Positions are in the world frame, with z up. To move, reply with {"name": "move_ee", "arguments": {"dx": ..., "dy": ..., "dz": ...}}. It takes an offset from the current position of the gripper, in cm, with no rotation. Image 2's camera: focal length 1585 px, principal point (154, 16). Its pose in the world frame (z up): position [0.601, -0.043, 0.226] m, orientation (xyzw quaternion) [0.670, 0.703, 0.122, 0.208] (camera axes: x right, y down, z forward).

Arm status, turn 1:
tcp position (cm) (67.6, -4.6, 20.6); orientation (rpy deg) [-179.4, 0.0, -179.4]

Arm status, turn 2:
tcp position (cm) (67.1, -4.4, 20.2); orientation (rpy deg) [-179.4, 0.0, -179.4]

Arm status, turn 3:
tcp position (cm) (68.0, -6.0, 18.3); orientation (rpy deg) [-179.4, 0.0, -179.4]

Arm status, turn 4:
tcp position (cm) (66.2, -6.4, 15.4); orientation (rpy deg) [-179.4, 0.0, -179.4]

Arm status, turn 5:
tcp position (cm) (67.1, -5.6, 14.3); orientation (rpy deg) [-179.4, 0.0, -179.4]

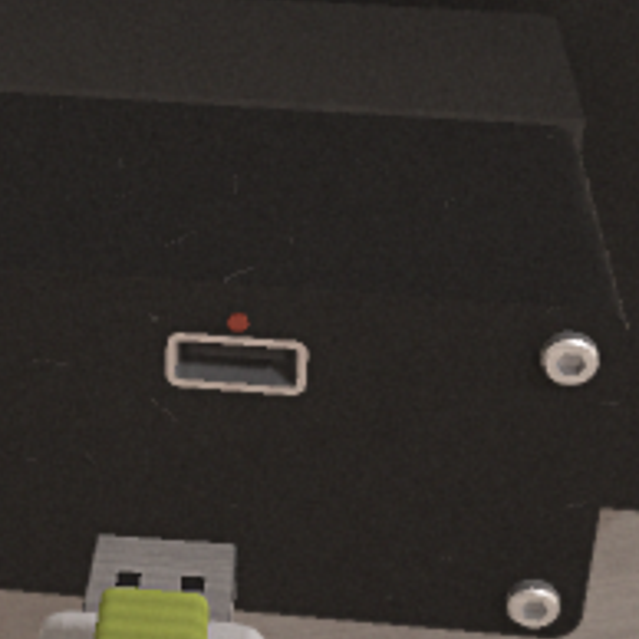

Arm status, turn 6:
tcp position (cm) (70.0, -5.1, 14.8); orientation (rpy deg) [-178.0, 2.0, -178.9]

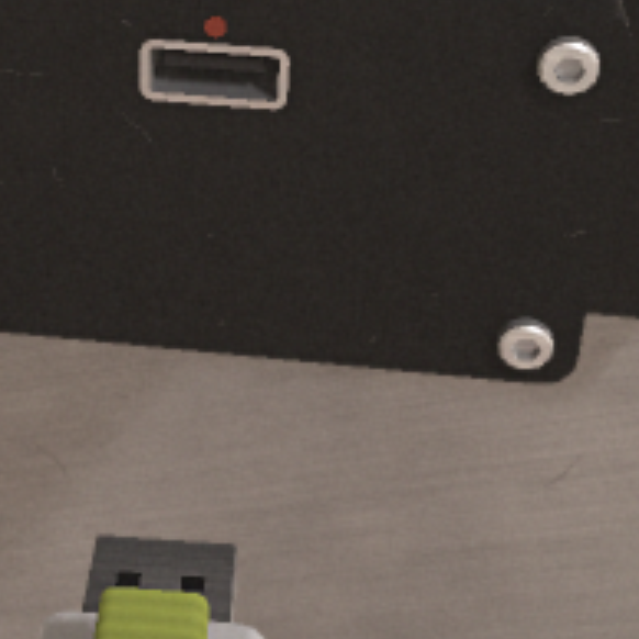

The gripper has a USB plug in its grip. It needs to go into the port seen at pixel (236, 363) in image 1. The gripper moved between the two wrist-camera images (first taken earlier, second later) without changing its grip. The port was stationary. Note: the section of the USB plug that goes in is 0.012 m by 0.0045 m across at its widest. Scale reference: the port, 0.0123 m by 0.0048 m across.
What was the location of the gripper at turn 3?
(68.0, -6.0, 18.3)
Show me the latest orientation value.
[-178.0, 2.0, -178.9]
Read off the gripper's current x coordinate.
70.0
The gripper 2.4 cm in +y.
{"name": "move_ee", "arguments": {"dx": 0.0, "dy": 2.4, "dz": 0.0}}
